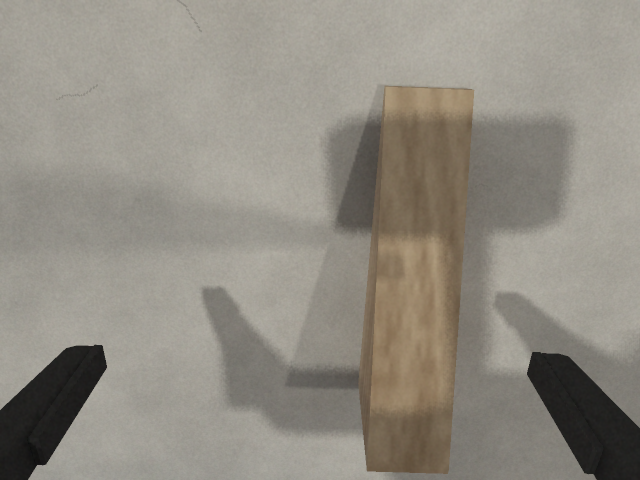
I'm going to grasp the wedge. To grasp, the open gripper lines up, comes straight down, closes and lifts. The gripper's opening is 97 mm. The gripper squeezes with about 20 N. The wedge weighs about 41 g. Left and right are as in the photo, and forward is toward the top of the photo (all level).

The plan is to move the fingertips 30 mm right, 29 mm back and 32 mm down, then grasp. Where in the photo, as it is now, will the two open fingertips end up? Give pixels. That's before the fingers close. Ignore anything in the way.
(259, 366) and (565, 371)

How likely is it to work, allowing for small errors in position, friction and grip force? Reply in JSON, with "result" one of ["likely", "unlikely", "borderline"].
{"result": "borderline"}

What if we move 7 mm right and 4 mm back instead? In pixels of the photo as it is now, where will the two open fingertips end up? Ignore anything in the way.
(137, 369) and (553, 376)

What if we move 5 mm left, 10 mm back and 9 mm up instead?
(71, 419) and (512, 426)
